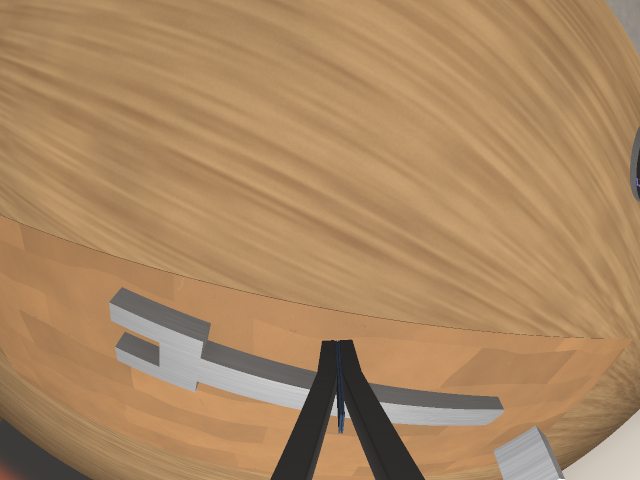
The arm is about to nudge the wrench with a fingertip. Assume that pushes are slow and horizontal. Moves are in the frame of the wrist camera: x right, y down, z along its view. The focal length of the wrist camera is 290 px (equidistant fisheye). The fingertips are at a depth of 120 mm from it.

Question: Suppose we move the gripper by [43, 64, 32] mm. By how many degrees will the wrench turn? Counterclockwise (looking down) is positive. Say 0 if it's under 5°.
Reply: -14
